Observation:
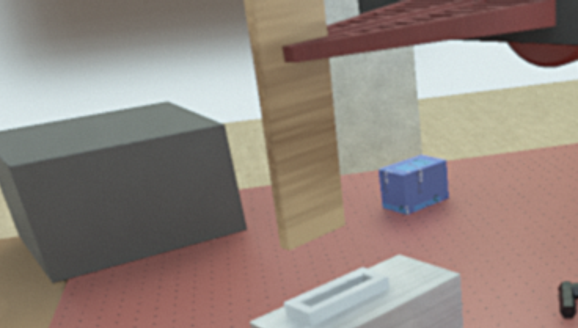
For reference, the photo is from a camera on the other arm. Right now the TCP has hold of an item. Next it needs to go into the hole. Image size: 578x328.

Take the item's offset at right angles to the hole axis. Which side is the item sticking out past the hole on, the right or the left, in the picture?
left

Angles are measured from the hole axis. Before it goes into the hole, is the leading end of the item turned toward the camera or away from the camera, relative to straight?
away

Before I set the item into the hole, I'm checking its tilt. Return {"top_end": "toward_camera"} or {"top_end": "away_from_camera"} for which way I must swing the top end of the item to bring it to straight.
{"top_end": "away_from_camera"}

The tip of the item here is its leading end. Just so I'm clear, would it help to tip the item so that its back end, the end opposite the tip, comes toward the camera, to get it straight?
No

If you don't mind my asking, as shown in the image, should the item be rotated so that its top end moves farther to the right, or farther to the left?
Its top end should move 2.5° farther to the left.

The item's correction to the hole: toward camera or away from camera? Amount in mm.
Toward camera, 8.8 mm.

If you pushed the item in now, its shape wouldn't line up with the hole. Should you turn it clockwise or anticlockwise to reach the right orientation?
Turn it clockwise.
